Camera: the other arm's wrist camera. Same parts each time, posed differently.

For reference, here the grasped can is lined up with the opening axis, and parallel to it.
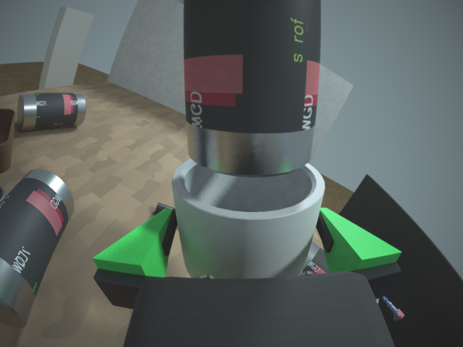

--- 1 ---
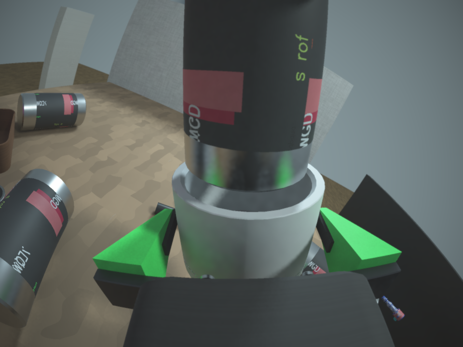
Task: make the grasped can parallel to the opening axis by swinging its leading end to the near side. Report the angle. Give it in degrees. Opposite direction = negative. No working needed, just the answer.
+3

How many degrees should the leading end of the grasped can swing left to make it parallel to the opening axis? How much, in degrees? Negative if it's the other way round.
-2

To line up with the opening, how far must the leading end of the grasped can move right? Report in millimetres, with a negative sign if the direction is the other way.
+1.5

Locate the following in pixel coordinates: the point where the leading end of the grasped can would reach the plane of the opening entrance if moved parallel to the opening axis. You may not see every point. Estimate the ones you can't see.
(245, 173)

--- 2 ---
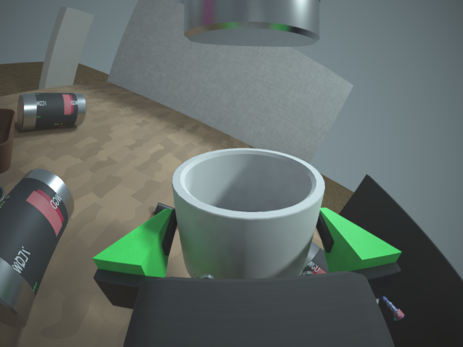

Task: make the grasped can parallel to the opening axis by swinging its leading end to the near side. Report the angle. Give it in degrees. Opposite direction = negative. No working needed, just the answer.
0

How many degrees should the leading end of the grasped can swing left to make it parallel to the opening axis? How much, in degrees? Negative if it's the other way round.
0

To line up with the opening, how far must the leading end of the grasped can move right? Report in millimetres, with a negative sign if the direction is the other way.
+0.1

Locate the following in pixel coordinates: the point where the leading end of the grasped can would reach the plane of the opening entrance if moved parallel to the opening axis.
(248, 172)

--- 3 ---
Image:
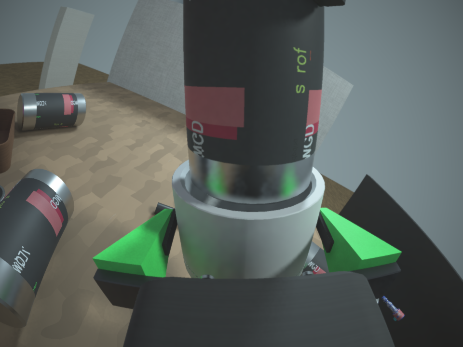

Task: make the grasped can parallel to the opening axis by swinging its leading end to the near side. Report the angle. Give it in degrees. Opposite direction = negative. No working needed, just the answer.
0

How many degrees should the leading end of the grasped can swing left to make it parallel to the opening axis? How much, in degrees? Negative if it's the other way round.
0

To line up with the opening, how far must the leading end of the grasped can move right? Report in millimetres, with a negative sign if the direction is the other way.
-0.9

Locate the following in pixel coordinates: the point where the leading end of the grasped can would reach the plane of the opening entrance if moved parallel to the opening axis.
(250, 175)

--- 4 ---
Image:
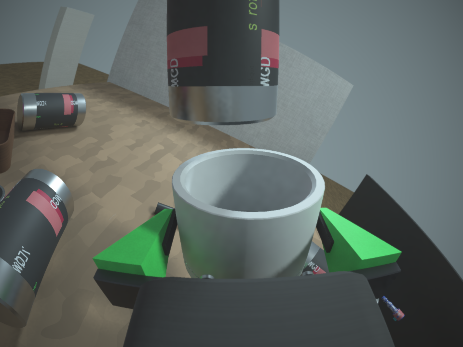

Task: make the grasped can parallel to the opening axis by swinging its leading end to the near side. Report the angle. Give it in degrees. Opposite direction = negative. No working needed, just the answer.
0

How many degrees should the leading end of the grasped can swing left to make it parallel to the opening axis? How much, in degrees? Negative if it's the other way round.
0

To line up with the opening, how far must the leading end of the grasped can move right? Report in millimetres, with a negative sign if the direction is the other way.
+14.6

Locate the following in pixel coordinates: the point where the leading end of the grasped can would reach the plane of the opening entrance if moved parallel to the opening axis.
(223, 156)

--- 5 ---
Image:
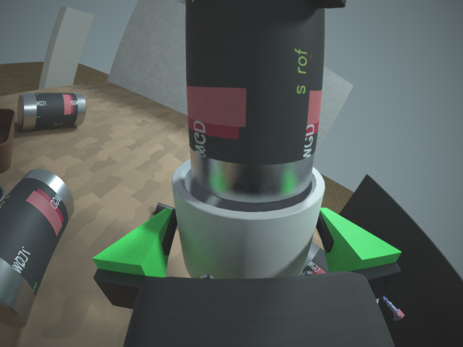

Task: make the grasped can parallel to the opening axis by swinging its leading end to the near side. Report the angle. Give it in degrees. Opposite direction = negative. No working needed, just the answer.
0

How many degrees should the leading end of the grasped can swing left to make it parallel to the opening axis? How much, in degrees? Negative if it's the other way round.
0

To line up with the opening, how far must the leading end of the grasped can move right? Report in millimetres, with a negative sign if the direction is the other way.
-1.4

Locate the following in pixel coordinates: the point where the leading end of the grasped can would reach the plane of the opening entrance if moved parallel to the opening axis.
(251, 174)

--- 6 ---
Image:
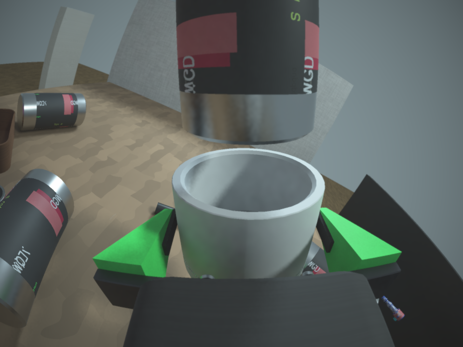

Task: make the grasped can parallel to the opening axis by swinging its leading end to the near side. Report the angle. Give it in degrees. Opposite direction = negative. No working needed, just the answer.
+2

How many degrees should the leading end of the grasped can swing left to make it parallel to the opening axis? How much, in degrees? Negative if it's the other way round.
+1

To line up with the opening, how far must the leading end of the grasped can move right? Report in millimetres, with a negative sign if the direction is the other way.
+1.1

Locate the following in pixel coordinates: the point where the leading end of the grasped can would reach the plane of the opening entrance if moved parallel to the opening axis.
(246, 174)

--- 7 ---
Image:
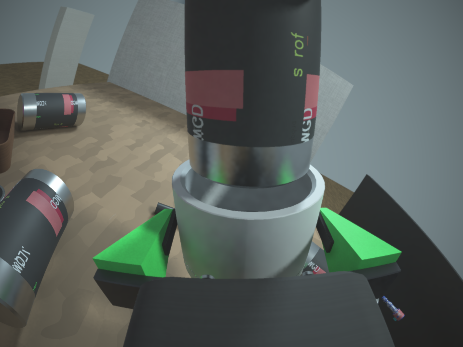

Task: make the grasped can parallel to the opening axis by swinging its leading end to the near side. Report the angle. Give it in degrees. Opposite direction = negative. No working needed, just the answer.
0

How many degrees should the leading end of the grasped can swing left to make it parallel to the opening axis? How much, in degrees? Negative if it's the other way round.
0

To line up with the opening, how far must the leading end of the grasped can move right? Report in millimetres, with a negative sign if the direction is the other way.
-0.2

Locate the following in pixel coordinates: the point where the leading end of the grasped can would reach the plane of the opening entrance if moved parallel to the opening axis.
(249, 172)
